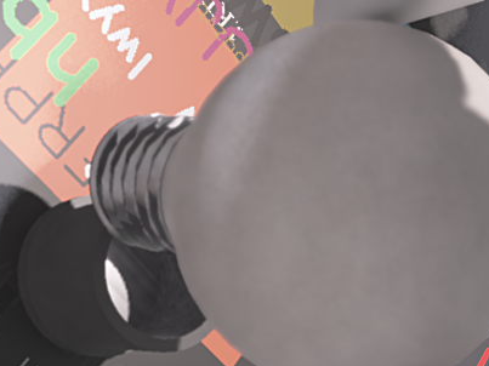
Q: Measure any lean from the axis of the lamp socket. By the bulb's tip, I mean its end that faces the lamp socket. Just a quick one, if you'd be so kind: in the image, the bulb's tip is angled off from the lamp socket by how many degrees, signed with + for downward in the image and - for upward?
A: -11.3°
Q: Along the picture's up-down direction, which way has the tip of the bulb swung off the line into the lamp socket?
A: Upward
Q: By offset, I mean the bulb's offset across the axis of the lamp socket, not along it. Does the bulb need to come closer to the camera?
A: No.
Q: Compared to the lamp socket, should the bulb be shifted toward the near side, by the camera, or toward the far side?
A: Toward the far side, 4 mm.
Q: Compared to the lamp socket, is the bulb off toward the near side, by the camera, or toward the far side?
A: Toward the near side, 4 mm.
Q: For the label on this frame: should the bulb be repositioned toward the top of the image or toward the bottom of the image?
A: Bottom
